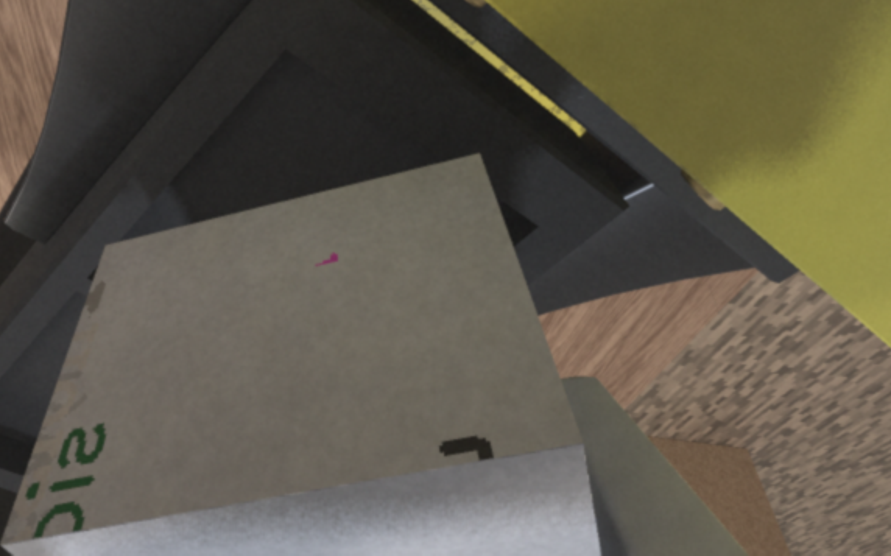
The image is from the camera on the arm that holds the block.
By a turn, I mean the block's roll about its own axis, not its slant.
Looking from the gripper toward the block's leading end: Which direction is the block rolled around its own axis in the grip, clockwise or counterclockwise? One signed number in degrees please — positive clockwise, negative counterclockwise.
-12
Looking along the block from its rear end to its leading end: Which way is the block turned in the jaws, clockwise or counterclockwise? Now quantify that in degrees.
12° counterclockwise
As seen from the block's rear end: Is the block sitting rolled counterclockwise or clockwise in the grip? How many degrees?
12° counterclockwise
